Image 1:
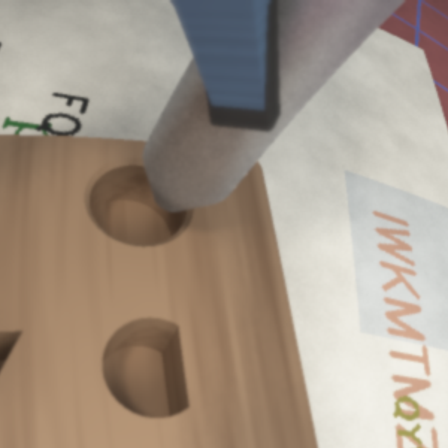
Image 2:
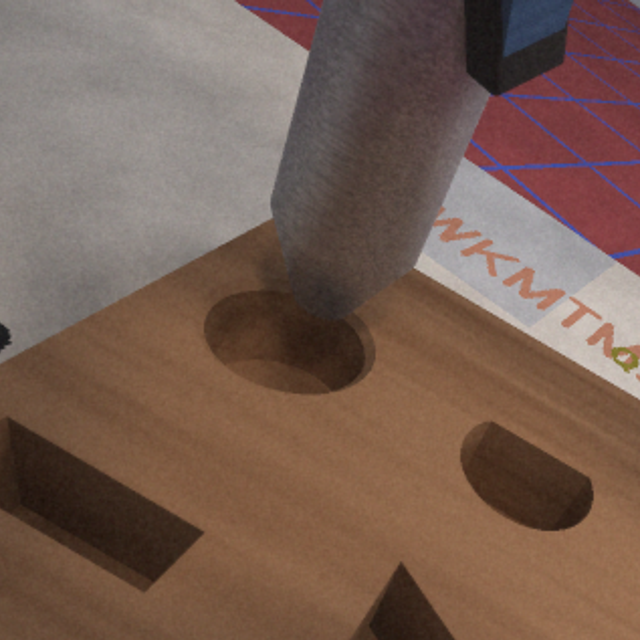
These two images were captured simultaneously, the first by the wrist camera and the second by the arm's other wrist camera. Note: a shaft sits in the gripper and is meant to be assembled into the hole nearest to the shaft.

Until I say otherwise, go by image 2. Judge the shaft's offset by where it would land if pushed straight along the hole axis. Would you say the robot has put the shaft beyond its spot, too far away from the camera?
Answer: Yes
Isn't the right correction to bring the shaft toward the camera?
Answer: Yes
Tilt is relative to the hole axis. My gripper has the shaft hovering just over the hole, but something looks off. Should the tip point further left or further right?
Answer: Further right.
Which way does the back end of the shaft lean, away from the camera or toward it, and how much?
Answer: Away from the camera, 3 degrees.
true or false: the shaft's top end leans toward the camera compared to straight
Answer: false
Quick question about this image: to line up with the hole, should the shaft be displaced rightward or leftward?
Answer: It should be displaced leftward.
